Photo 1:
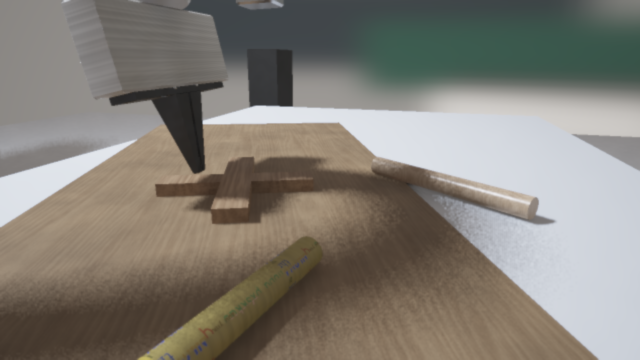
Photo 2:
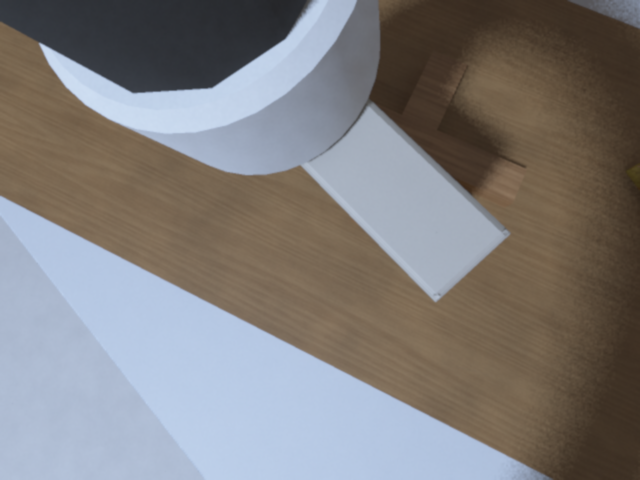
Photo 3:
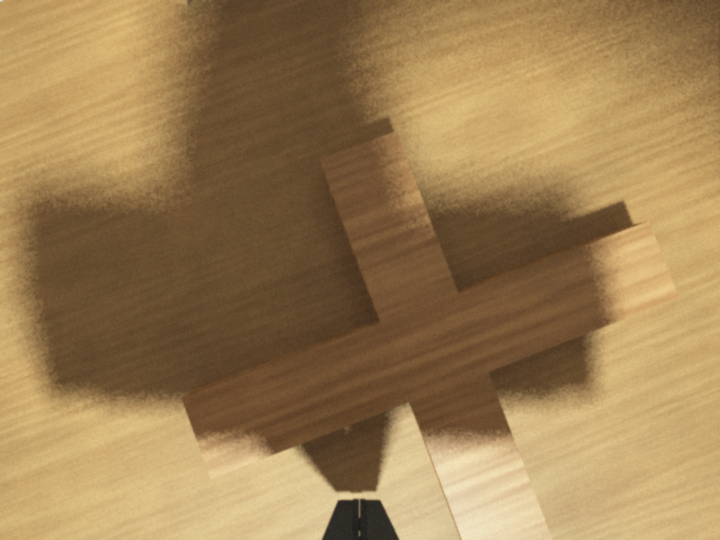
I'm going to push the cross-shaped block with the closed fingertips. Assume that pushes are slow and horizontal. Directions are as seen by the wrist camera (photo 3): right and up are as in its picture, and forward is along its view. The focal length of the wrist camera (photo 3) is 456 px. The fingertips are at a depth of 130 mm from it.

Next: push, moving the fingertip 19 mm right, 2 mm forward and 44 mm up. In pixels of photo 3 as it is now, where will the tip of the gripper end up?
(425, 352)

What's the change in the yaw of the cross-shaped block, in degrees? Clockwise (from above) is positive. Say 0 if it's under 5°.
0
